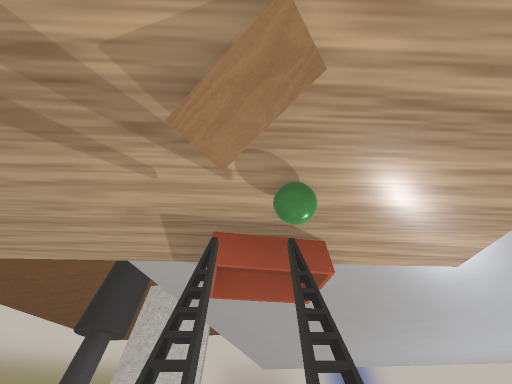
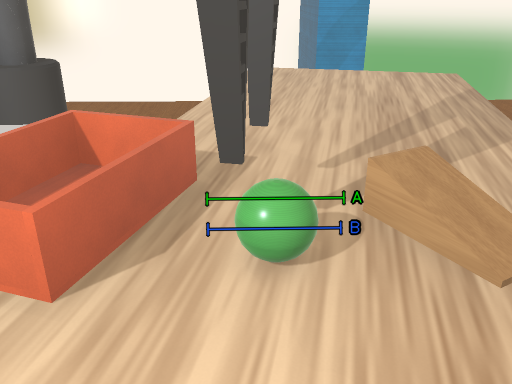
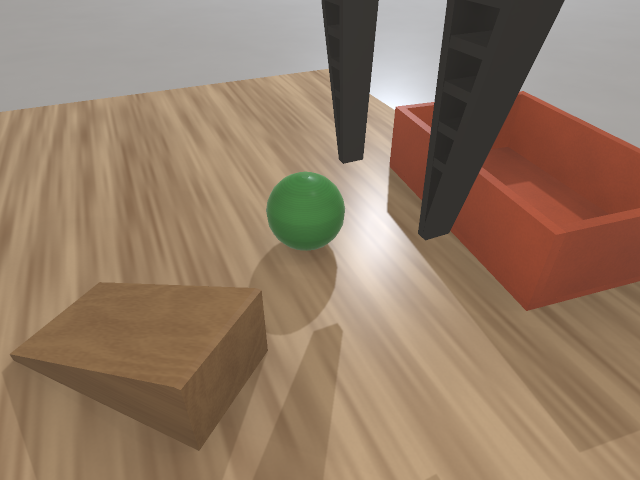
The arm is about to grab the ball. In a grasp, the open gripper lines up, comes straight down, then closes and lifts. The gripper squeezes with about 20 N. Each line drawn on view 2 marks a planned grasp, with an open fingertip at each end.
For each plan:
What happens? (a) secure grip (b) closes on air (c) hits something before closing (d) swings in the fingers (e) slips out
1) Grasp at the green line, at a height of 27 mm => e
